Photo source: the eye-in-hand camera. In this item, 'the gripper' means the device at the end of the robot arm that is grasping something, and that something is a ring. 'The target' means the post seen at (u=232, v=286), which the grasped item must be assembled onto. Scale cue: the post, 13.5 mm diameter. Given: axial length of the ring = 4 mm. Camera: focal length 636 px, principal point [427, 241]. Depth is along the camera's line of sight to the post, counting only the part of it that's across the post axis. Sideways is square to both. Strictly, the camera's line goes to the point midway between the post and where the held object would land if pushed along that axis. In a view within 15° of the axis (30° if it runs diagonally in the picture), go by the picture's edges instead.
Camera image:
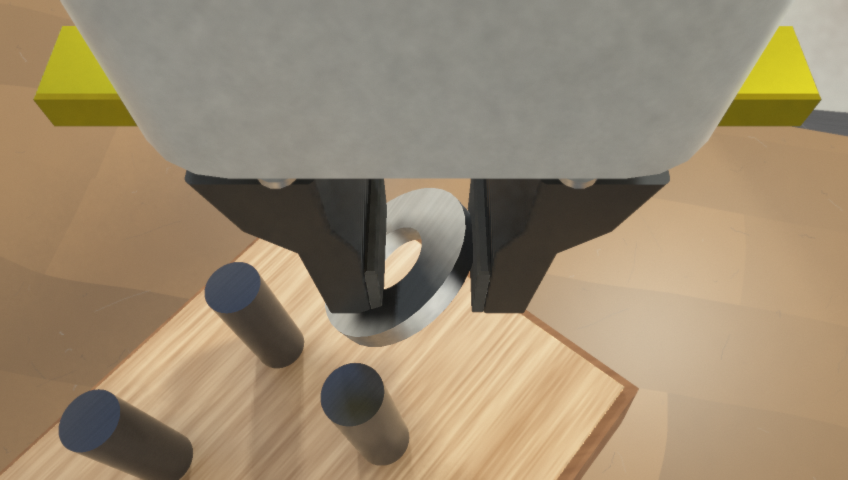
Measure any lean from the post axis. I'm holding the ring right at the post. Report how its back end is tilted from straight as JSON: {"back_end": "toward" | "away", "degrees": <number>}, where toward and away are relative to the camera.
{"back_end": "away", "degrees": 24.9}
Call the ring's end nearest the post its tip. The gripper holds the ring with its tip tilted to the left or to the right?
The tip is tilted to the right.
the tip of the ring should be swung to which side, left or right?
left
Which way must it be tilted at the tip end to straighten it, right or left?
left
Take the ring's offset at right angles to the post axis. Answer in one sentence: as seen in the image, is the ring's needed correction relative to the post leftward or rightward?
Its needed correction is leftward.
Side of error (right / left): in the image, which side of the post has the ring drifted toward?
Right
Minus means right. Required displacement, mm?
33 mm
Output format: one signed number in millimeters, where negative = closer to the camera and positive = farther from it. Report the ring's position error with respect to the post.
-29
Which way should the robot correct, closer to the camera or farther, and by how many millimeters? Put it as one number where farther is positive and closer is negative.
+29 mm
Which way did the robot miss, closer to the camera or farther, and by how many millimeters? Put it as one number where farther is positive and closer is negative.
-29 mm
